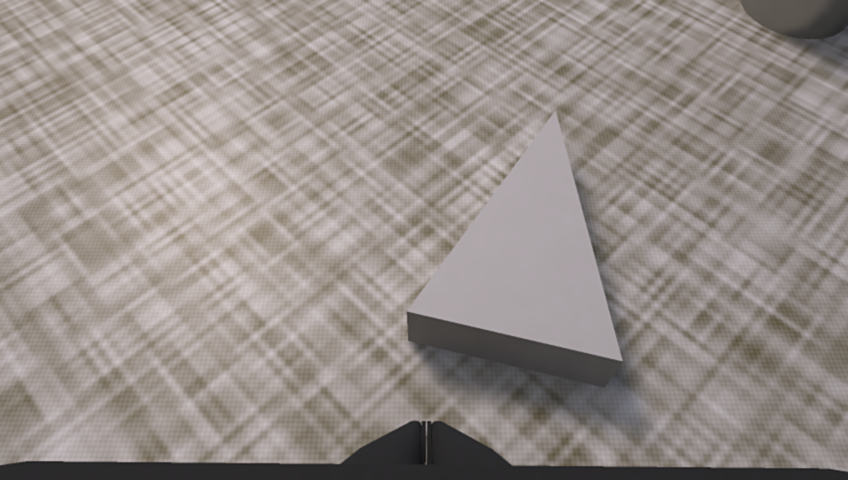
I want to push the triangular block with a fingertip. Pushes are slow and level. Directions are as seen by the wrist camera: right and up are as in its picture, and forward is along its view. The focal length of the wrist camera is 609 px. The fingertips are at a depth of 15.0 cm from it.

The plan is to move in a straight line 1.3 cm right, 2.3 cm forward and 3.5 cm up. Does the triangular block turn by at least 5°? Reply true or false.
true

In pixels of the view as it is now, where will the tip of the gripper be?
[470, 302]

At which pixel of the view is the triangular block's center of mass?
[524, 264]

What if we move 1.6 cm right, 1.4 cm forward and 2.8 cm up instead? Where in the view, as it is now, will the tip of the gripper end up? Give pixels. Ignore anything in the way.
[483, 329]

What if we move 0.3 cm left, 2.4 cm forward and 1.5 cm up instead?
[415, 370]
